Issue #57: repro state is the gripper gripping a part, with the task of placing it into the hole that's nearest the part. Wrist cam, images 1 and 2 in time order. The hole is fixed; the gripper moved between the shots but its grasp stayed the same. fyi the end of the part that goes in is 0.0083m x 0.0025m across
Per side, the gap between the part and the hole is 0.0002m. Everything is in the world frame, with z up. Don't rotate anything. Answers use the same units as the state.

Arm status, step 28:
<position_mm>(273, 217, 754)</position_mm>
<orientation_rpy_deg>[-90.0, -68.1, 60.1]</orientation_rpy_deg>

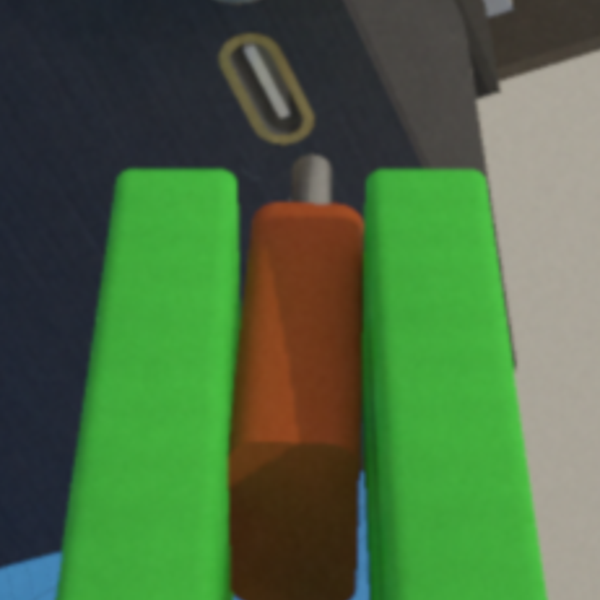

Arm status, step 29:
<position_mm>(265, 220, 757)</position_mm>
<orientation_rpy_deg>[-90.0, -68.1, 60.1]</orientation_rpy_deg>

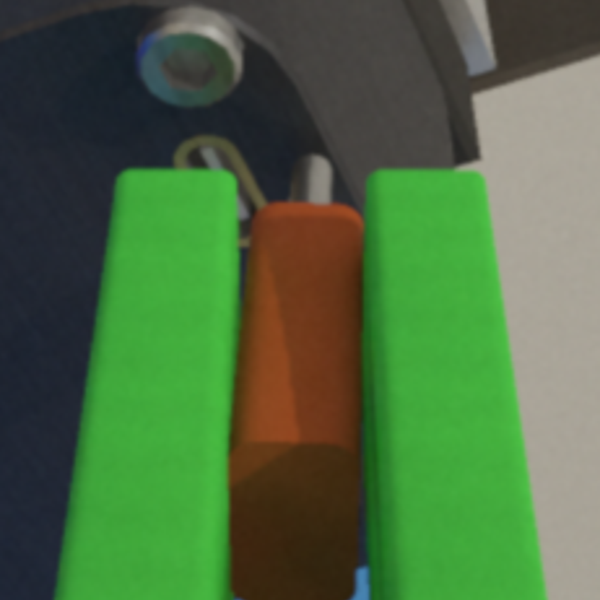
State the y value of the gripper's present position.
220
